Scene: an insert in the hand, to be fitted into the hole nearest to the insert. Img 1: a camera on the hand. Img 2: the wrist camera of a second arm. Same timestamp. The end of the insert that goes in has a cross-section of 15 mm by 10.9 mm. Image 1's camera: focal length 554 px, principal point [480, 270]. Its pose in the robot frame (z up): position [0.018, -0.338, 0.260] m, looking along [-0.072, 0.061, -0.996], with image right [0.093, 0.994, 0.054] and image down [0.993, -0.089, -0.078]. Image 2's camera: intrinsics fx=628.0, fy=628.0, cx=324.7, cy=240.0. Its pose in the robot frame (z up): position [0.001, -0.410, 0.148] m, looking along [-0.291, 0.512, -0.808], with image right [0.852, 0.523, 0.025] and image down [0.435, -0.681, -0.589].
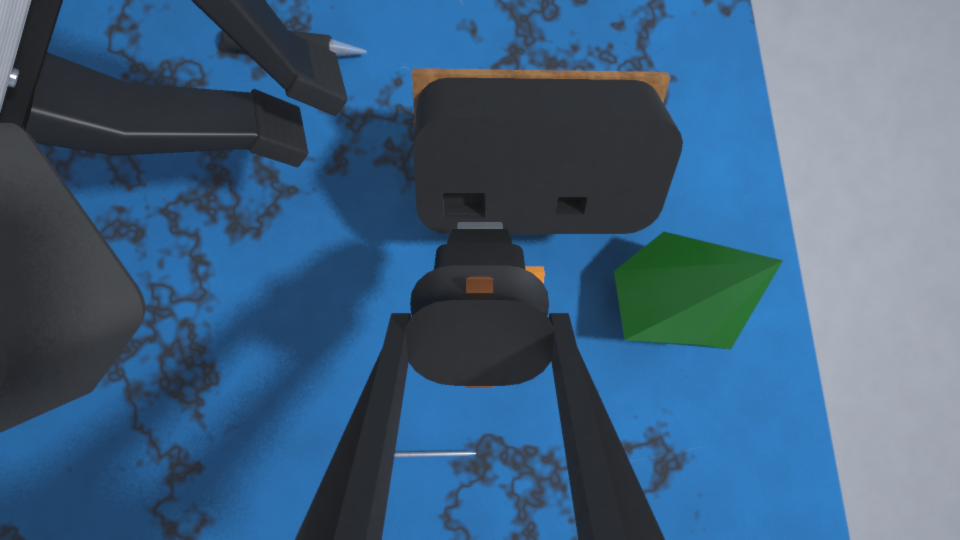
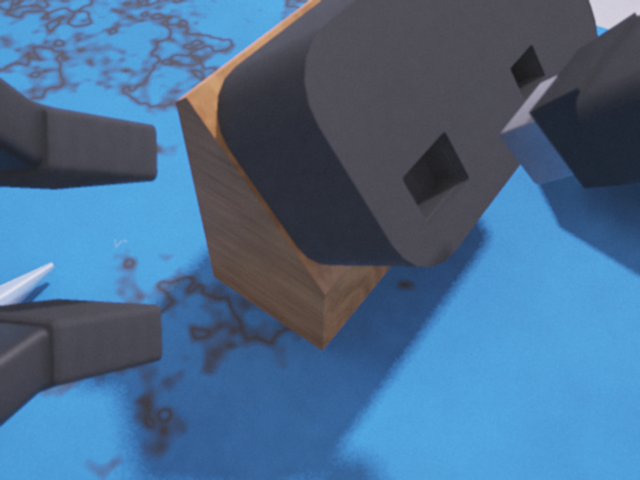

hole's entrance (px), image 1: [464, 205]
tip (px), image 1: [479, 235]
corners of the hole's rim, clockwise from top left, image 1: [442, 193], [486, 193], [484, 218], [443, 218]
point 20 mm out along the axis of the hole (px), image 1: [465, 241]
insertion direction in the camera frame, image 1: [-0.04, -0.70, 0.72]
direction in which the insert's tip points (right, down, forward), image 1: [0.00, -0.54, 0.84]
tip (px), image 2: [536, 134]
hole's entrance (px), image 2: [437, 178]
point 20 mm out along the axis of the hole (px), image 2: [528, 166]
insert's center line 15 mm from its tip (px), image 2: [615, 104]
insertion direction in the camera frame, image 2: [-0.62, 0.02, 0.78]
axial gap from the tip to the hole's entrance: 21 mm
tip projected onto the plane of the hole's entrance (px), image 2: [442, 150]
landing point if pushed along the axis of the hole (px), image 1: [477, 198]

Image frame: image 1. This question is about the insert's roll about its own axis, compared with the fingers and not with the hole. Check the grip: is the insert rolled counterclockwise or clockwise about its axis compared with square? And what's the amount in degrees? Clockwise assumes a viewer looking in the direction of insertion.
0°

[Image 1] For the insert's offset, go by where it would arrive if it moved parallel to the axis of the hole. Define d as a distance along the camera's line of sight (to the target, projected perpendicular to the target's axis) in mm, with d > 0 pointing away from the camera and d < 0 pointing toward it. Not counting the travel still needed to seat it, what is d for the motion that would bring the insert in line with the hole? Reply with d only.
3

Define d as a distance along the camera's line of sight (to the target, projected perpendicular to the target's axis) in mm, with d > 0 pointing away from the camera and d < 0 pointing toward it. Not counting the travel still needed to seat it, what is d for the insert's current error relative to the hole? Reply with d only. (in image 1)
-3

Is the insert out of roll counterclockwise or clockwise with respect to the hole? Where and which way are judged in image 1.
counterclockwise

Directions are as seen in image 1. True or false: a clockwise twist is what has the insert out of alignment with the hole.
False

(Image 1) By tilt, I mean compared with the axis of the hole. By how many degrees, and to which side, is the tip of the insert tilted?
2° to the right

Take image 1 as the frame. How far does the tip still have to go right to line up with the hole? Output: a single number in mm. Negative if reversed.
-5

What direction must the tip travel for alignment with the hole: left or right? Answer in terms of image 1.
left

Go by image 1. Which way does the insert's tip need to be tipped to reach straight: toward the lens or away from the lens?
Toward the lens, by 12°.

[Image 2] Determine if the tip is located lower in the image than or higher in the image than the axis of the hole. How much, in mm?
higher, 5 mm

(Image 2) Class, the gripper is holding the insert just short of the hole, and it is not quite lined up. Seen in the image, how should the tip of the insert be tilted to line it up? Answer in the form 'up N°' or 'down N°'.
up 9°

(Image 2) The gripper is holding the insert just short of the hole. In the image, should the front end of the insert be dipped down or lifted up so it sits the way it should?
up
